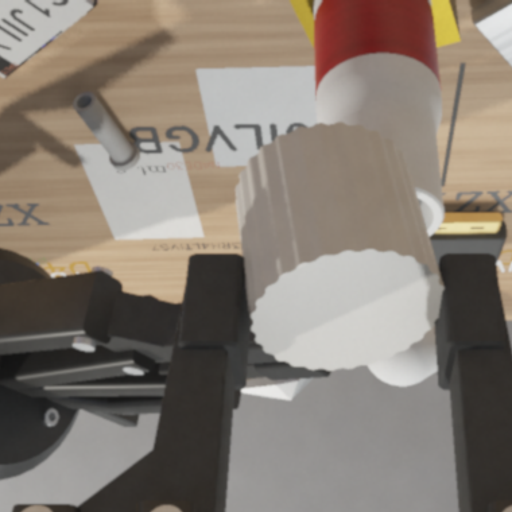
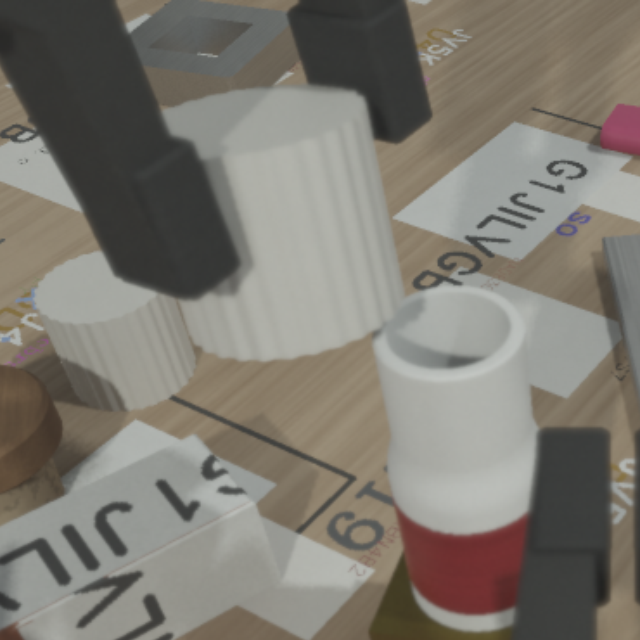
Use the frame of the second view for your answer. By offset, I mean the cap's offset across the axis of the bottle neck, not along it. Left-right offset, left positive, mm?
18.5 mm
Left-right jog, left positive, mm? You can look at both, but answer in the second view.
-18.5 mm
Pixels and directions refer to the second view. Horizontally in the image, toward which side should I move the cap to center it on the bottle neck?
The right.
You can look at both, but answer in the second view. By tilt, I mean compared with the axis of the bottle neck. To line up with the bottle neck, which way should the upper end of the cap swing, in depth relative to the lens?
Toward the lens
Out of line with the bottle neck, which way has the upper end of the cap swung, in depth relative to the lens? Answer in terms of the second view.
Away from the lens
